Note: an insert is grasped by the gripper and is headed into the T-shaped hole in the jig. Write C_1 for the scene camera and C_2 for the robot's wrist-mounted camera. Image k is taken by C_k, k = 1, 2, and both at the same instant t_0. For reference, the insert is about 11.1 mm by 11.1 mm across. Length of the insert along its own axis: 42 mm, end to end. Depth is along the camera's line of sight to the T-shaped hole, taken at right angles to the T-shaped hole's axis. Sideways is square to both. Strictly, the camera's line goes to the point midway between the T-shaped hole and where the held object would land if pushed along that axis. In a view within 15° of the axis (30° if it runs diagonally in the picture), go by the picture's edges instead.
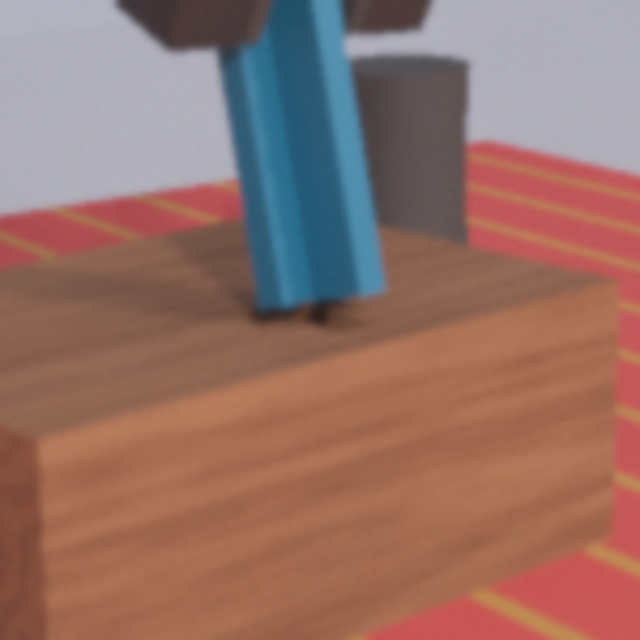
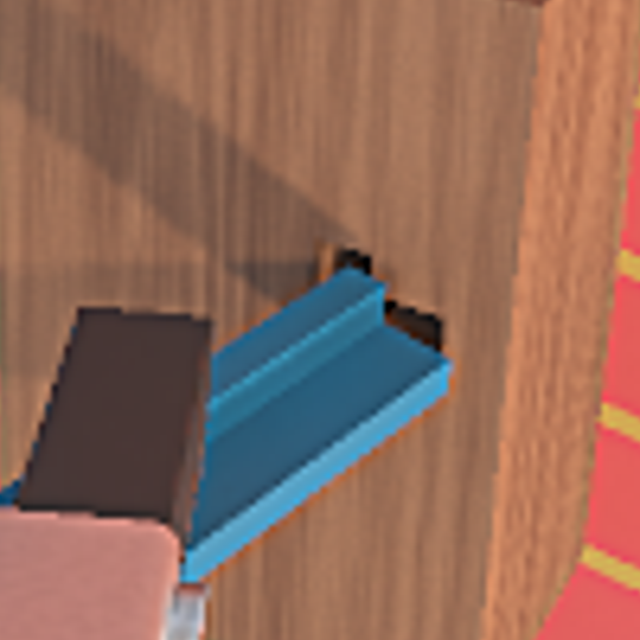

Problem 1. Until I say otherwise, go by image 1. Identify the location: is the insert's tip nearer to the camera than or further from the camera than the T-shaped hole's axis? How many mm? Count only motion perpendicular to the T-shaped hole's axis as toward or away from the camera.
2.3 mm nearer

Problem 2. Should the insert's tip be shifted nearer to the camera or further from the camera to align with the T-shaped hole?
Further

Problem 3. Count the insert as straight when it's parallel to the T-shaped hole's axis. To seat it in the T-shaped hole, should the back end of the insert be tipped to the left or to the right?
right

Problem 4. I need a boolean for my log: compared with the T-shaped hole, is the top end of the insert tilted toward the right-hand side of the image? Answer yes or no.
no

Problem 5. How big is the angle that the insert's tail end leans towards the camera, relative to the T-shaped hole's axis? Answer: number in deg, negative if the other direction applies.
-10

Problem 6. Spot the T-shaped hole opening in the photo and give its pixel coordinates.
(314, 316)

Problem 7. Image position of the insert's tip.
(336, 296)

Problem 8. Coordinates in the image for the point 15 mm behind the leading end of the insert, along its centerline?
(311, 147)

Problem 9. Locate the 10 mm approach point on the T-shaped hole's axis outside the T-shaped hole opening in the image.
(313, 220)

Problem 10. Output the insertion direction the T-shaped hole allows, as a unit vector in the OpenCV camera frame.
[0.02, 0.96, 0.28]

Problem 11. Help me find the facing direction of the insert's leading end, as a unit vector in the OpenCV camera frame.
[0.17, 0.98, 0.10]

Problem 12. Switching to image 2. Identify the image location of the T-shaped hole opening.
(376, 320)

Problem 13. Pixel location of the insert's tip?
(396, 347)

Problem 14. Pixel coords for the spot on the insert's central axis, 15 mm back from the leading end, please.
(278, 431)

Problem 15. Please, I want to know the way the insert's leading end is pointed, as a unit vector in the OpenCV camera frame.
[0.60, -0.29, 0.74]

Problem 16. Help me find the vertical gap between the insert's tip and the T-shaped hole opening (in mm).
2.7

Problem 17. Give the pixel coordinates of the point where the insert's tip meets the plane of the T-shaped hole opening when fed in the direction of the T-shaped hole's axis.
(410, 330)

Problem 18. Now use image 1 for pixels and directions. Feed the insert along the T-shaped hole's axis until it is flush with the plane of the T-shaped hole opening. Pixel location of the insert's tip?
(336, 322)
